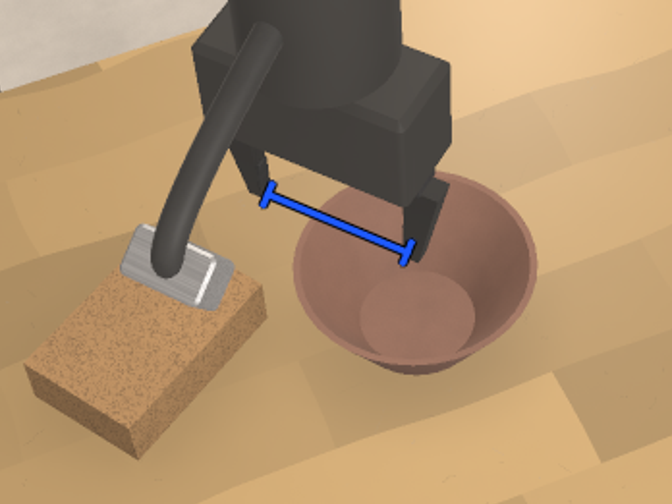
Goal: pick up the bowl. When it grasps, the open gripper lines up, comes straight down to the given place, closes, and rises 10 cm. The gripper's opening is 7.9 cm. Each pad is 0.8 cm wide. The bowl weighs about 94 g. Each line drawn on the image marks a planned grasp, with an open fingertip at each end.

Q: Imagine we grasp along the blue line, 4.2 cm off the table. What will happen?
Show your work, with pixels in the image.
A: Open fingertips: (267, 194) and (407, 252)
Way in: clear.
The fingers overlap it by 0.6 cm from their tips.
Width at the pads: 0.7 cm
Once gripped, the pads press on it about 15° from head-on.
Weight: about 94 g
Center of mass: (416, 296), 5.5 cm horizontally from the middle of where it's gripped
That's more twist than the pads can resist.
Answer: It swings in the fingers, since they grip too far from its center of mass.
